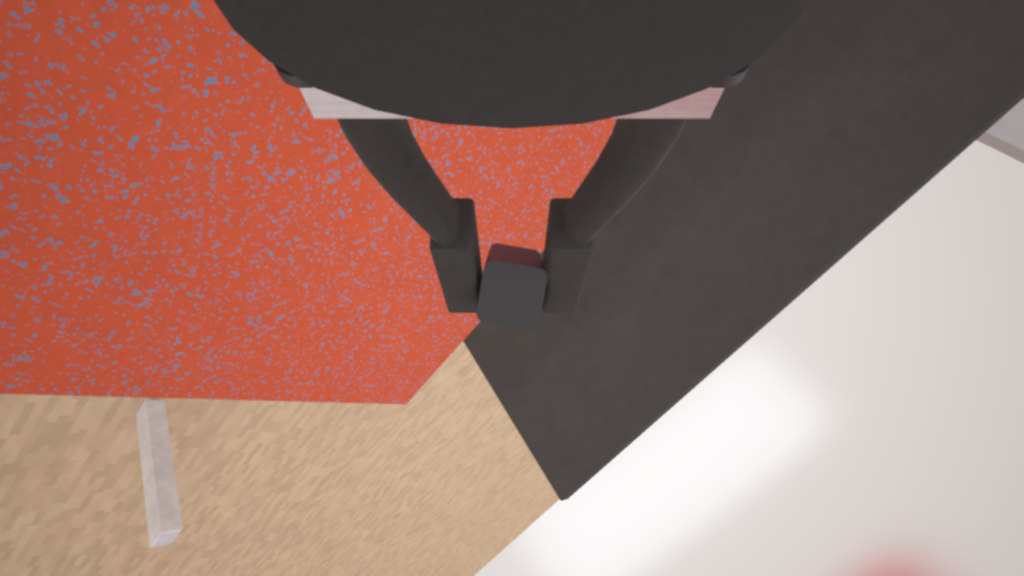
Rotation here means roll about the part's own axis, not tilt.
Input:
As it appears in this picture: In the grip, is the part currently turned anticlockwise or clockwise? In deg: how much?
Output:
10° clockwise
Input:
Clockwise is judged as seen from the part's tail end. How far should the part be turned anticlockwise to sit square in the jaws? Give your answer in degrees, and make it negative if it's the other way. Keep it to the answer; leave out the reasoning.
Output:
+10
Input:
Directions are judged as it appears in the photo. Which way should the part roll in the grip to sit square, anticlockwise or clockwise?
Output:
anticlockwise
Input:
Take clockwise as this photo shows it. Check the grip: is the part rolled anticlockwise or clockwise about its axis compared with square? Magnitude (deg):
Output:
10° clockwise
